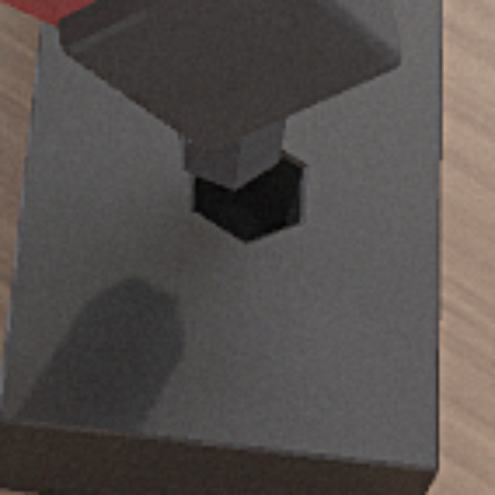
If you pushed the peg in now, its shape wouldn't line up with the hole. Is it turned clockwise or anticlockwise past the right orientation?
It's turned anticlockwise past it.
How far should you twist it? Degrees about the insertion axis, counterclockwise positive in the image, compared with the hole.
-11
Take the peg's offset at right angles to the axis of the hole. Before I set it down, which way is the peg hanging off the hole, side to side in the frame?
Left
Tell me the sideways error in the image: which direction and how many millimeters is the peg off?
Left, 3 mm
